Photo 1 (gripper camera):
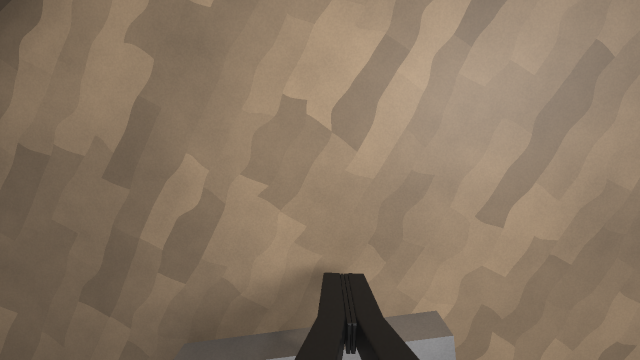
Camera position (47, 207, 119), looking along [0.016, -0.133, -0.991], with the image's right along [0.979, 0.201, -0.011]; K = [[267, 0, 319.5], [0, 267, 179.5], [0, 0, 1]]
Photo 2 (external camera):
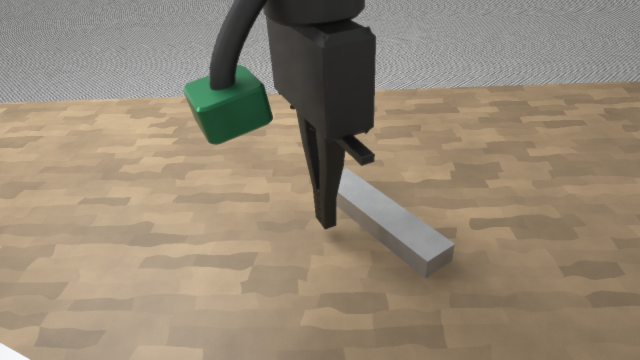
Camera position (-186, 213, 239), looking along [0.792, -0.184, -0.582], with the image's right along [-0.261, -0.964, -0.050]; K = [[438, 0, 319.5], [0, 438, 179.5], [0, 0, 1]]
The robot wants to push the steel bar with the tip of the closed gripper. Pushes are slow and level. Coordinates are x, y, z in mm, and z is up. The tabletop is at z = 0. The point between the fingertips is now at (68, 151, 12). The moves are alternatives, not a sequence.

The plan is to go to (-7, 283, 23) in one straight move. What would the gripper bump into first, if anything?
Nothing

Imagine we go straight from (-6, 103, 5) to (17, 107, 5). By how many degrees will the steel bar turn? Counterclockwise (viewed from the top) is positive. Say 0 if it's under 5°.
0

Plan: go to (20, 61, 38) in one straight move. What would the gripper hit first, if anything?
Nothing

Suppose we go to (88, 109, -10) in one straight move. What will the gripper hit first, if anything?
The steel bar

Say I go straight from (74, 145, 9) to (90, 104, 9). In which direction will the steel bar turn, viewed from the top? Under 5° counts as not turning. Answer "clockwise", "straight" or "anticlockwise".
clockwise

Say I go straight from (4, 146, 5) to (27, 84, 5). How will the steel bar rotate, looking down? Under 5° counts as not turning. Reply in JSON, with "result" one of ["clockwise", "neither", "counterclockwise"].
{"result": "counterclockwise"}

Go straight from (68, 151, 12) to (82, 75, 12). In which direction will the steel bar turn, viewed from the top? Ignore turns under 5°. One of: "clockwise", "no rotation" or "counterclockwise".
clockwise

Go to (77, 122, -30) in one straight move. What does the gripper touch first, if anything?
The table

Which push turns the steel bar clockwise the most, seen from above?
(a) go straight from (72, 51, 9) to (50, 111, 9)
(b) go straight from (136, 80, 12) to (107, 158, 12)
(a)

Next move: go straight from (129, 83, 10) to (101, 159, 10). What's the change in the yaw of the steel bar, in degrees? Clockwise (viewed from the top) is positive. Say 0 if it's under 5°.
-38
